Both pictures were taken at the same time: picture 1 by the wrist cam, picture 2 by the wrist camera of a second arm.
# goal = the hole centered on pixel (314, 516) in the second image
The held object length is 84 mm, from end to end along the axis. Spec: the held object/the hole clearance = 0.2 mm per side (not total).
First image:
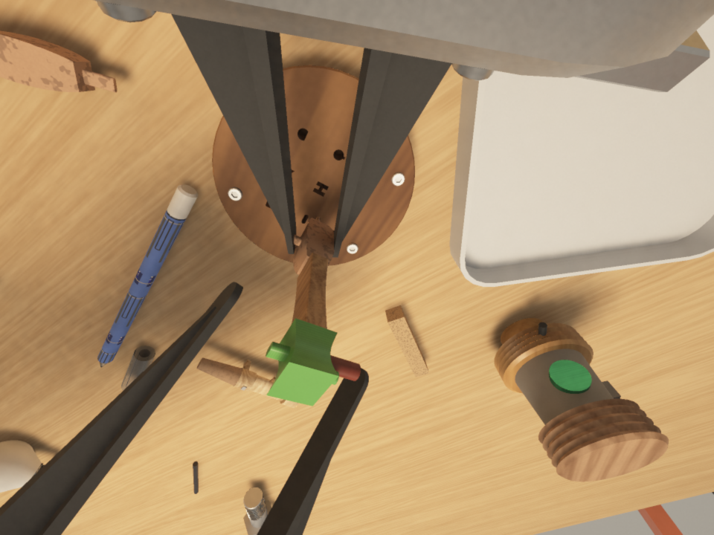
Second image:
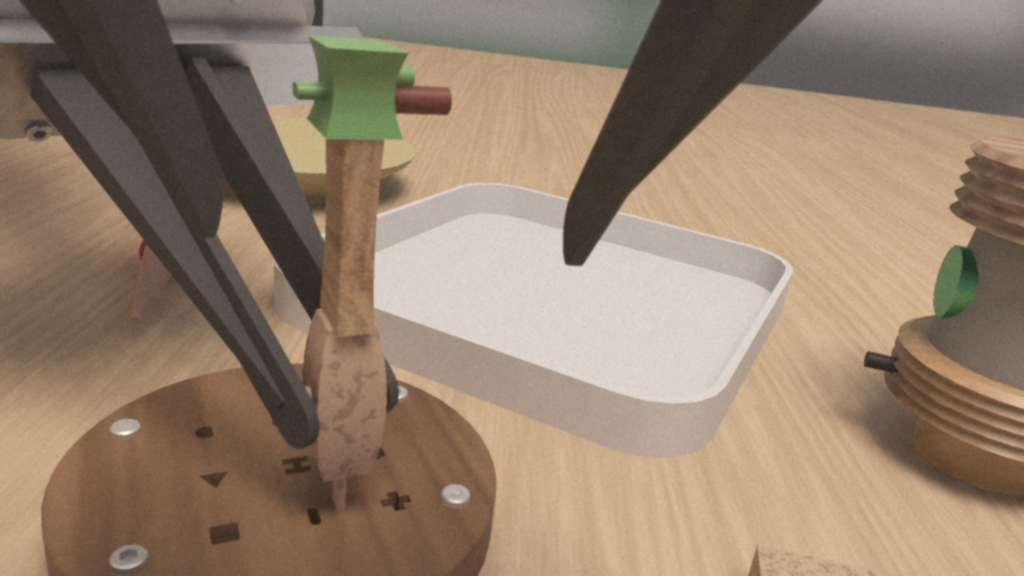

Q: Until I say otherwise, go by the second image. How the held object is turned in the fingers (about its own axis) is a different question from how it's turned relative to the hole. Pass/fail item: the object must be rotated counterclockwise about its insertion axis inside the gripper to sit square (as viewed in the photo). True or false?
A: True
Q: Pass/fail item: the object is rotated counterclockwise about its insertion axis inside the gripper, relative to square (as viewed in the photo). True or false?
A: False
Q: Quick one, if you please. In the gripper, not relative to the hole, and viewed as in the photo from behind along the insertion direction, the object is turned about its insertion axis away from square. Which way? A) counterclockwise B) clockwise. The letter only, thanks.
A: B
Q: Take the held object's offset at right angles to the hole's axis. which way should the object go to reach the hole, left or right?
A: left
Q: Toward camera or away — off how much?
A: 3.2 mm away from the camera.
